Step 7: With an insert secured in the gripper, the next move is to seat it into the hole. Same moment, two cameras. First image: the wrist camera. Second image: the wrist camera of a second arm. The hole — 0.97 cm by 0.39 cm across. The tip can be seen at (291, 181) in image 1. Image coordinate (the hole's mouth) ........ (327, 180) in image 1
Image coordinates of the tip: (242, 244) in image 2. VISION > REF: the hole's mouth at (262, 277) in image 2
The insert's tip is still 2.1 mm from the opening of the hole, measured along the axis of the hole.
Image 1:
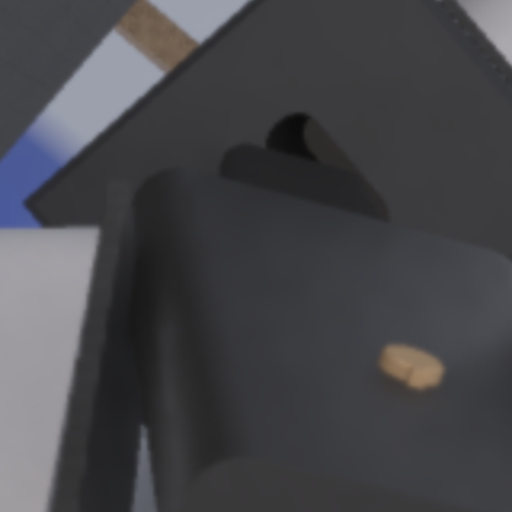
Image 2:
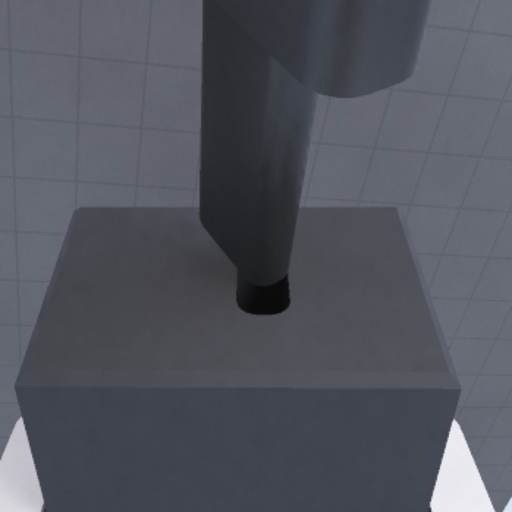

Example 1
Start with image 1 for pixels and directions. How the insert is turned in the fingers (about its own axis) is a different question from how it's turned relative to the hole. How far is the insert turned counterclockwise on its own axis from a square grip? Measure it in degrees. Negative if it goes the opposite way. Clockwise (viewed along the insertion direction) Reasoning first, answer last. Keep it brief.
Across its tip, its midline runs from (223, 163) to (358, 199)
Square in the fingers, that would run from (220, 184) to (361, 179)
So it's rolled about 18° clockwise
So: -18
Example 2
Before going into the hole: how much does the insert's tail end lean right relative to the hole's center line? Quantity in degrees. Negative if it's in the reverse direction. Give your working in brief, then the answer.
Tip at (291, 181)
30 mm back along its center line: (347, 337)
If it were straight, that would be at (201, 224)
The difference has a component of 142.7 px right
At about 22.43 px/mm, that's 142.7 / 22.43 = 6.4 mm
Its tail end leans asin(6.4 / 30) = 12° that way, so its tip points left
So: 12
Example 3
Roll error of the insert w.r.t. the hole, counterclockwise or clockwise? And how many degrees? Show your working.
Across its tip, its midline runs from (223, 163) to (358, 199)
Matched to the hole, that would run from (244, 130) to (336, 232)
So it's rolled about 33° counterclockwise
So: 33 deg counterclockwise
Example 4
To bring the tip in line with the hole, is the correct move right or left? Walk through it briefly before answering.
Tip at (291, 181), hole at (327, 180)
Gap along the axis ≈ 2.1 mm
Pushed straight in, it lands at (295, 179)
Its miss has a component of 31.5 px left
Scale that way ≈ 15.7 px/mm
Offset = 31.5 / 15.7 = 2.0 mm
So: right
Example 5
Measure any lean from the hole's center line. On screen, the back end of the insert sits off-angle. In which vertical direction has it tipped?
Down
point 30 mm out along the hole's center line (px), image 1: (254, 221)
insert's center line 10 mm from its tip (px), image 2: (252, 134)
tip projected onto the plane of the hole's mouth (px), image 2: (242, 268)
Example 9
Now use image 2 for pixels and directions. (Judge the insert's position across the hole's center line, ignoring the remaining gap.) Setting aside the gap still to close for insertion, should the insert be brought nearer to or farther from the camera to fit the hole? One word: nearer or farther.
nearer
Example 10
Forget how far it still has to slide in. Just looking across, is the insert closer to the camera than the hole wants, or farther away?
farther away
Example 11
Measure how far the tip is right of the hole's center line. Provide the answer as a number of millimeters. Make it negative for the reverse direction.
-1.5
